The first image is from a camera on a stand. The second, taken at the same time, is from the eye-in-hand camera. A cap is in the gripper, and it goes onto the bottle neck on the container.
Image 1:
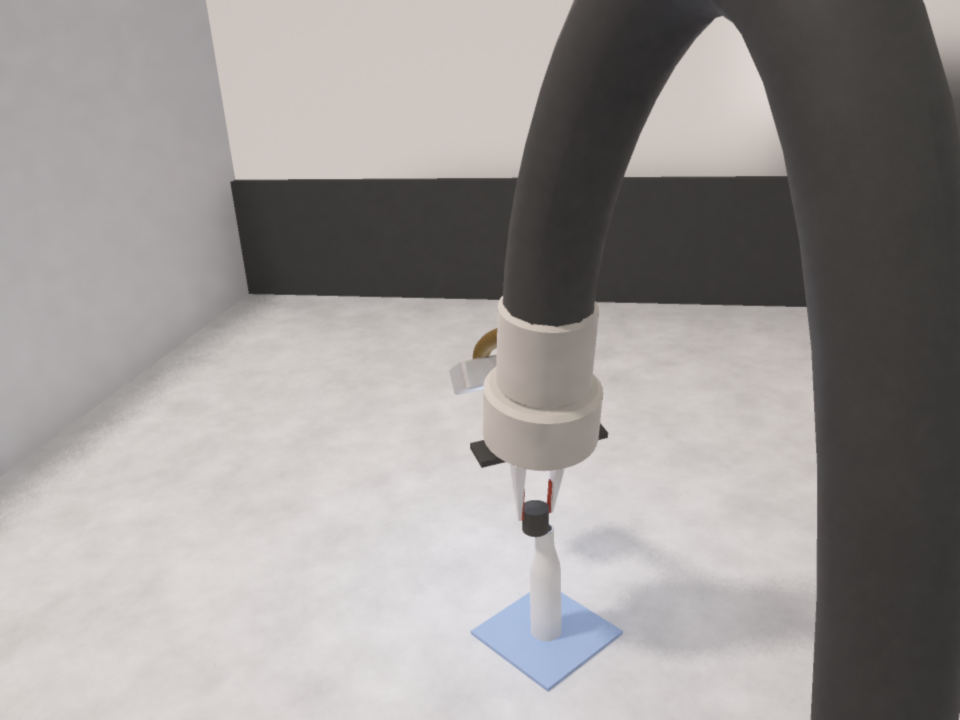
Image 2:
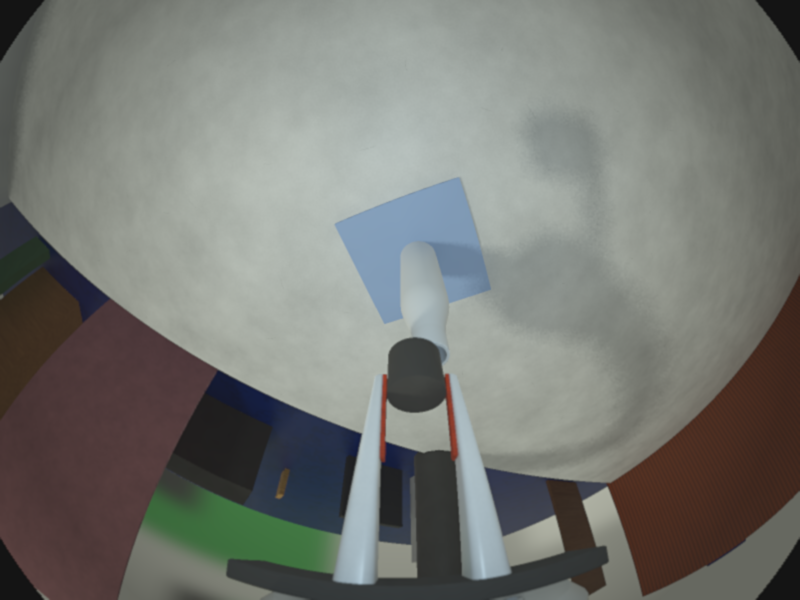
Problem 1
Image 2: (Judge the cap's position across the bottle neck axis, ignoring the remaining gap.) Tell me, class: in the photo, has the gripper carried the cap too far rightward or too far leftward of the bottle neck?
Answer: It has carried it too far leftward.
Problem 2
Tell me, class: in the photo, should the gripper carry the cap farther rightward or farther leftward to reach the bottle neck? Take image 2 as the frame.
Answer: It should carry it farther rightward.
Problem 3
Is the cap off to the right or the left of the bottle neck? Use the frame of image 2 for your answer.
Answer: It's off to the left.
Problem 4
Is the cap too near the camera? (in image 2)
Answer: Yes
